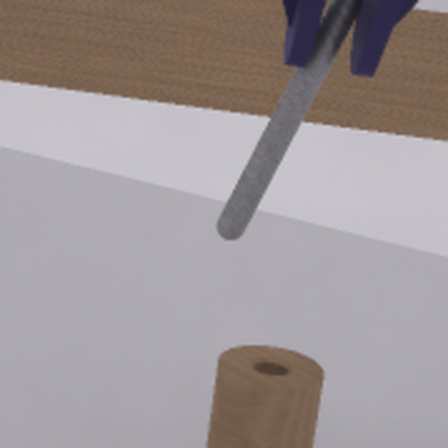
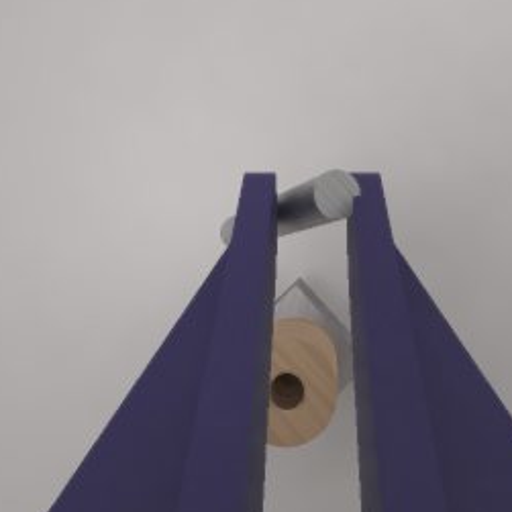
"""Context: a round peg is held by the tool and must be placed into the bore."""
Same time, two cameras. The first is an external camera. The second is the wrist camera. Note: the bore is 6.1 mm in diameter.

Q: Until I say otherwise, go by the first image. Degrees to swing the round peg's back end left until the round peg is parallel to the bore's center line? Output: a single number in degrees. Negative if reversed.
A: 19
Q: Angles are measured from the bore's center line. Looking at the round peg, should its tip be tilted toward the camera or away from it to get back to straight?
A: away
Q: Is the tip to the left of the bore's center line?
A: Yes
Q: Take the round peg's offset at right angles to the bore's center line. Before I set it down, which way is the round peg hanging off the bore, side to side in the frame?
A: Left
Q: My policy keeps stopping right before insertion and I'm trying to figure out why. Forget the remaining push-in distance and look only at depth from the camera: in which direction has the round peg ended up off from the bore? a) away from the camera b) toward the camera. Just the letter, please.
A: a
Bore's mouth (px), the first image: [271, 366]
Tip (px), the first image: [224, 238]
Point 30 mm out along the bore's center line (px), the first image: [295, 198]
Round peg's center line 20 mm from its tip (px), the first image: [275, 140]
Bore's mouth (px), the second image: [286, 392]
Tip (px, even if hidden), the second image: [232, 233]
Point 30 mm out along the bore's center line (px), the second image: [273, 448]
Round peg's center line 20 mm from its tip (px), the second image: [264, 221]
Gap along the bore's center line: 12.1 mm
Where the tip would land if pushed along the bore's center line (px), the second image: [241, 230]
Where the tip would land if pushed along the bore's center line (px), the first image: [216, 301]
